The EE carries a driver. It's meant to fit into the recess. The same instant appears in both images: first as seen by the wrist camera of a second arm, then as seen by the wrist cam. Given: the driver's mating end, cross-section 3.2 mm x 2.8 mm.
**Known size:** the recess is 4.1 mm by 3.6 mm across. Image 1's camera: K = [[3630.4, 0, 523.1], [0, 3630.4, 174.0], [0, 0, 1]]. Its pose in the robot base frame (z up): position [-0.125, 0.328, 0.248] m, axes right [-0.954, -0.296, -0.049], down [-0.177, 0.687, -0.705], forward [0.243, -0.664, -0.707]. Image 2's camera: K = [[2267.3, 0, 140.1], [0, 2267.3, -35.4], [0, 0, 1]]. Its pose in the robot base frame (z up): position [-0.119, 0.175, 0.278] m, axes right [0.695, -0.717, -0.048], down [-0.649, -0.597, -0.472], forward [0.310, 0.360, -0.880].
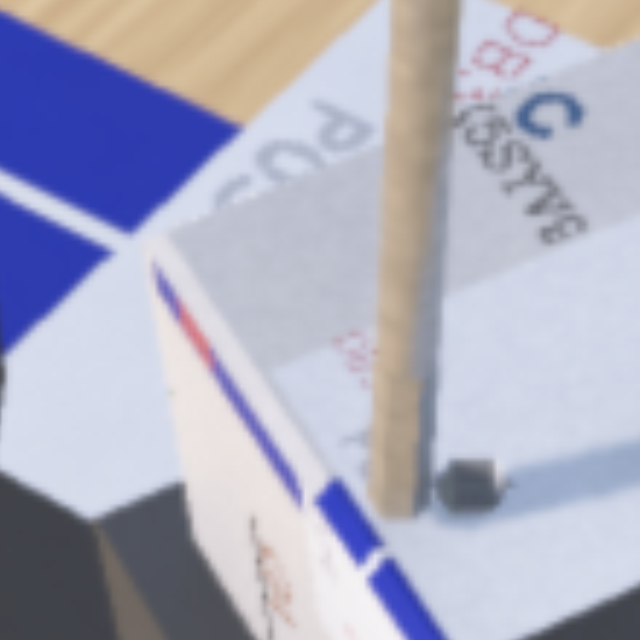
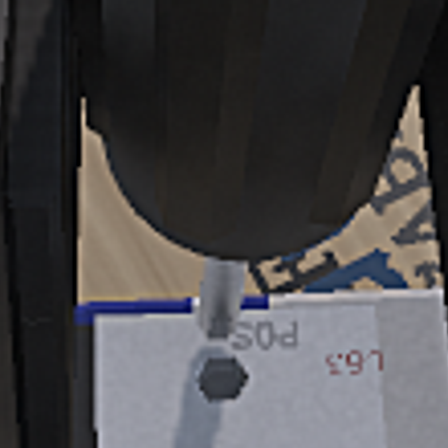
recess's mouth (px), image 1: [472, 485]
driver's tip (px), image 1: [398, 503]
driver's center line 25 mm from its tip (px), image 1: [420, 119]
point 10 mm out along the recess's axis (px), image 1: [460, 355]
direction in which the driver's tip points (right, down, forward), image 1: [-0.06, 0.77, 0.63]
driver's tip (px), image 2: [217, 323]
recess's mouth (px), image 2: [222, 379]
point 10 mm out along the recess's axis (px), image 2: [219, 337]
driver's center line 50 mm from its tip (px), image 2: [239, 159]
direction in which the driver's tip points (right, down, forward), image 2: [0.01, 0.34, 0.94]
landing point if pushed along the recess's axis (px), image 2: [217, 328]
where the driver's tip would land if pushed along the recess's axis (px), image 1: [400, 519]
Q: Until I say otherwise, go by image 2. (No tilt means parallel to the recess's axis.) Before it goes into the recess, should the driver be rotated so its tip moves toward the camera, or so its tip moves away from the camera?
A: It should be rotated so its tip moves toward the camera.
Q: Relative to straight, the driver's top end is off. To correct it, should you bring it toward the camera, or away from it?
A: away
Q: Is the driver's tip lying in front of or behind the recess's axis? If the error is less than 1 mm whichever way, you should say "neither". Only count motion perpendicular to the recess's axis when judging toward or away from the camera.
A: behind
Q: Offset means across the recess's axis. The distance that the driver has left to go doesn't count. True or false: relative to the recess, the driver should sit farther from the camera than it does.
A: False
